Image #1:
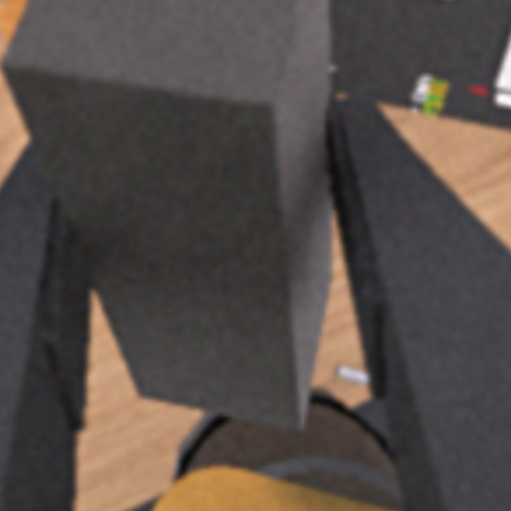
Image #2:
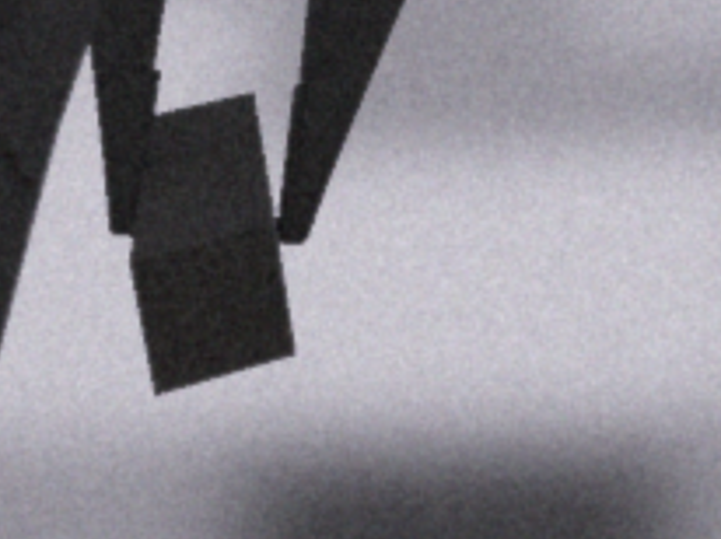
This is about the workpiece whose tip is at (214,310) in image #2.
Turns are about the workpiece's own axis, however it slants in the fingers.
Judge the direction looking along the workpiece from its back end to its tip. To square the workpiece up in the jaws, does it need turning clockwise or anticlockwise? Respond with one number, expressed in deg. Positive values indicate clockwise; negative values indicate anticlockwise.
-18
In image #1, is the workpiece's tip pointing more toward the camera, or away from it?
away
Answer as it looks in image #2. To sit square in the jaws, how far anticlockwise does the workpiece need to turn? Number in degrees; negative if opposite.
-18
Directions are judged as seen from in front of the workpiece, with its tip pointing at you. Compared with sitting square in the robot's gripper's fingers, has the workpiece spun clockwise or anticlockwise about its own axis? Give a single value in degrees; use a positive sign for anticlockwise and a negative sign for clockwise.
18
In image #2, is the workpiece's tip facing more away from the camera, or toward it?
toward
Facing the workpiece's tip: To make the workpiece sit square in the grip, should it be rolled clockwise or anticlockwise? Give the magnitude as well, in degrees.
18° clockwise
